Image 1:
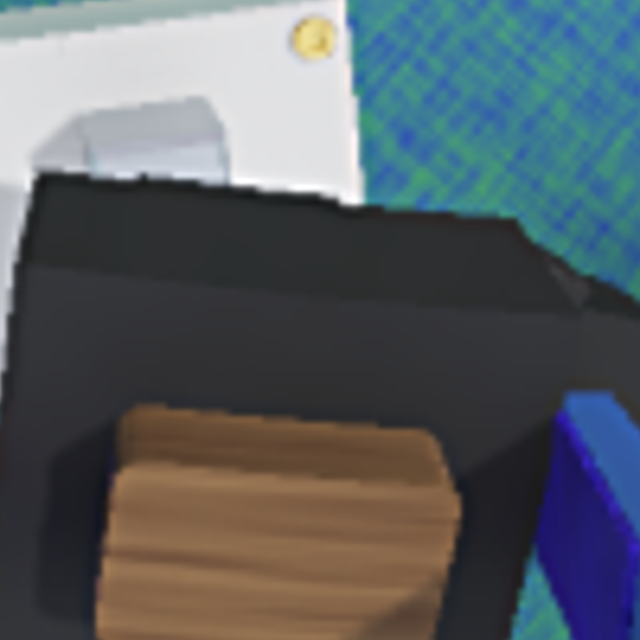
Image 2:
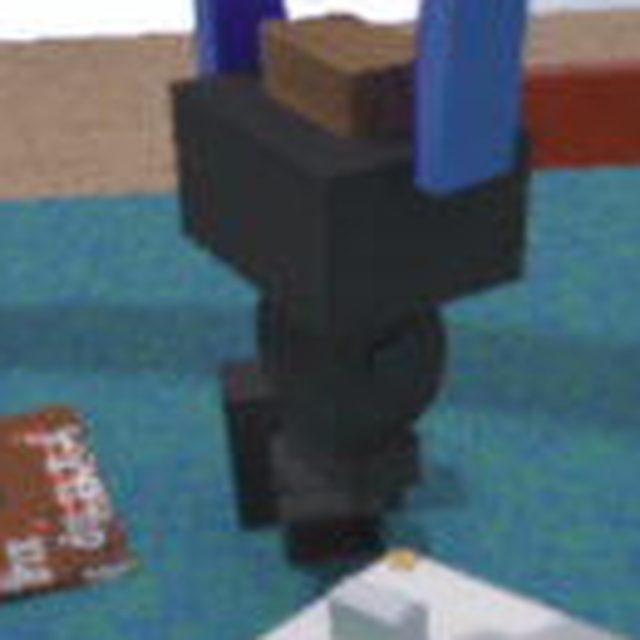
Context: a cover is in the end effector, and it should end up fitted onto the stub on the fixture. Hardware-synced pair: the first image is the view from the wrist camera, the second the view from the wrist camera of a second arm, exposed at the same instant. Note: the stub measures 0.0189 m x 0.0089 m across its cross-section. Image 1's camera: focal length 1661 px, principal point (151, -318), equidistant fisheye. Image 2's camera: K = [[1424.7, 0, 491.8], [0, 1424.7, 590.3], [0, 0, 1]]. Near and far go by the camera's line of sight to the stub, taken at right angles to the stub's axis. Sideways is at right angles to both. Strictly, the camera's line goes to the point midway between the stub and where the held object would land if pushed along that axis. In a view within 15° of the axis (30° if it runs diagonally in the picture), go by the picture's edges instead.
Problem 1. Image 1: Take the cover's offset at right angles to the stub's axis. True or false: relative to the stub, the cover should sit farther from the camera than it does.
False
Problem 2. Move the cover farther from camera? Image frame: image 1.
No
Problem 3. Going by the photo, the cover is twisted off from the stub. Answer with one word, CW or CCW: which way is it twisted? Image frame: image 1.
CW
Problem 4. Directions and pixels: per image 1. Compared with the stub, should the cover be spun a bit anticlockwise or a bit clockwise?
anticlockwise
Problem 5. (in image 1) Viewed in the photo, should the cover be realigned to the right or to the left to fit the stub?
Left
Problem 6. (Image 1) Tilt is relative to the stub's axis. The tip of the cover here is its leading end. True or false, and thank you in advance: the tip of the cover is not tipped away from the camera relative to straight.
False
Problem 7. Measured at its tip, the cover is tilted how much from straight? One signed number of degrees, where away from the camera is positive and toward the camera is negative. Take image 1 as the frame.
+3°
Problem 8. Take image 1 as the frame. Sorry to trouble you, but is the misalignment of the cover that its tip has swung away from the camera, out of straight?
Yes
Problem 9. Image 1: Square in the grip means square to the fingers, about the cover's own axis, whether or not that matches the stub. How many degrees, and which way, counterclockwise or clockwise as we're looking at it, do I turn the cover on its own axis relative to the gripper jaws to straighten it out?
7 degrees counterclockwise
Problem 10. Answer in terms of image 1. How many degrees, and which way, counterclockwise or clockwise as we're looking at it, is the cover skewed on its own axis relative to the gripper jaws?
7 degrees clockwise
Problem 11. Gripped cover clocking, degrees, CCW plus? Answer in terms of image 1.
-7°
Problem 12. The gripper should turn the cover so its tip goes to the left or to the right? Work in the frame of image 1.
So the tip goes to the left.
